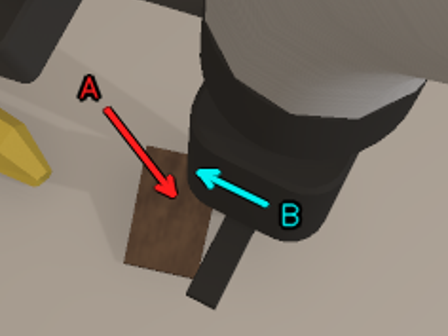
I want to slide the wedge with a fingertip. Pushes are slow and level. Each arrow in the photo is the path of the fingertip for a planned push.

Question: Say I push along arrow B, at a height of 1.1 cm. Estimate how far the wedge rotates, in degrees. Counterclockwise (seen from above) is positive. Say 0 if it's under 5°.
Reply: 29
